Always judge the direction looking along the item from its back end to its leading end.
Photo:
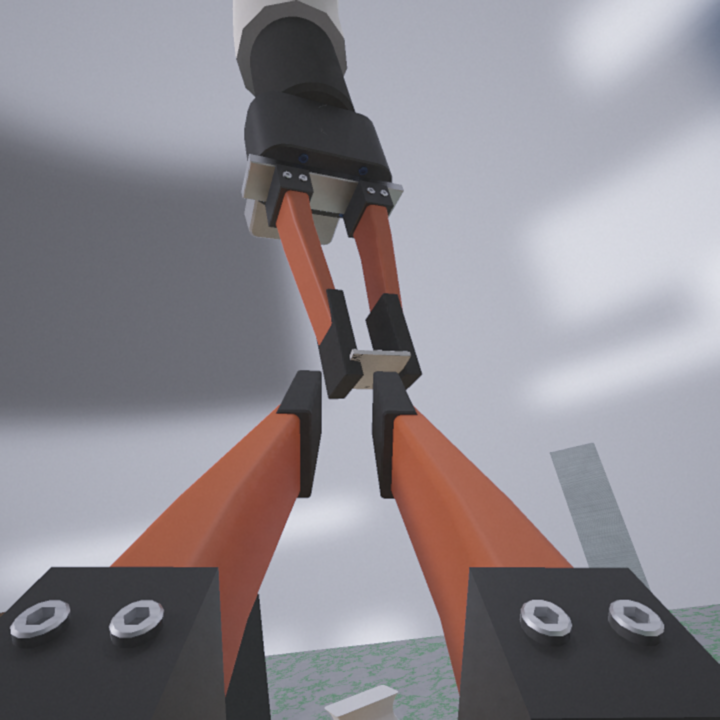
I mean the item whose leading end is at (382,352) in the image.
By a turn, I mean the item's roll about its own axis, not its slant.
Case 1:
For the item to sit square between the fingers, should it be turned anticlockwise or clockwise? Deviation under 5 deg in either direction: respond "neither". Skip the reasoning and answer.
Clockwise
